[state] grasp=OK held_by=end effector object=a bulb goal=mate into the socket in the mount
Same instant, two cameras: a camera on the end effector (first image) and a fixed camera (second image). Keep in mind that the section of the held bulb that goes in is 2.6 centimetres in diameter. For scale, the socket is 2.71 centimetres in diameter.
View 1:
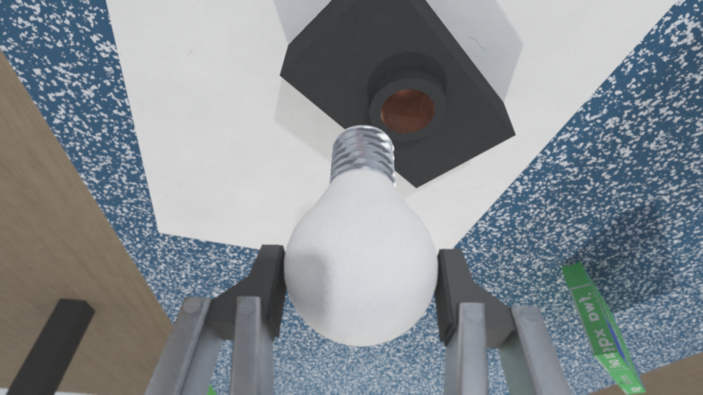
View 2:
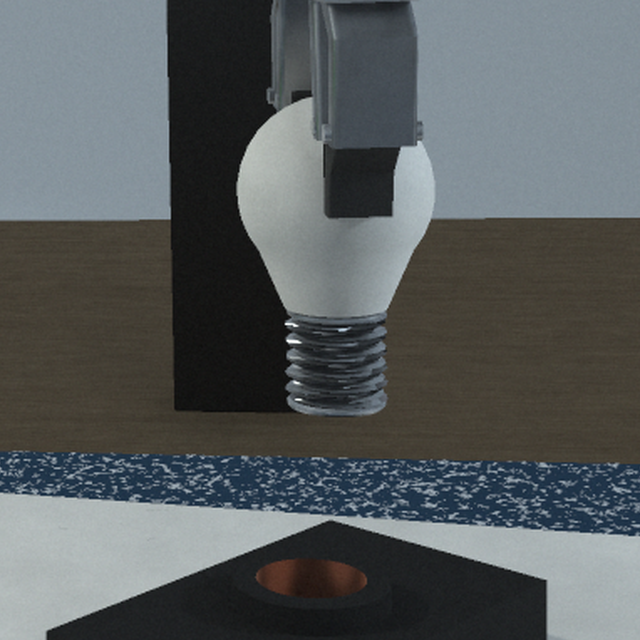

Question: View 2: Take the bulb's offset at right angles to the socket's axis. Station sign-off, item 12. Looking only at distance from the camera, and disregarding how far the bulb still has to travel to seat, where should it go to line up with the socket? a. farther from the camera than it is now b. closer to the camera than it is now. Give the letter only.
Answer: b
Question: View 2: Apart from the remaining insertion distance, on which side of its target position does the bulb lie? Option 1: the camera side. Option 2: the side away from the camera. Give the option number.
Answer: 2
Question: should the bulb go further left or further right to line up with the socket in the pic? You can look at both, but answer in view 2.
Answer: further left
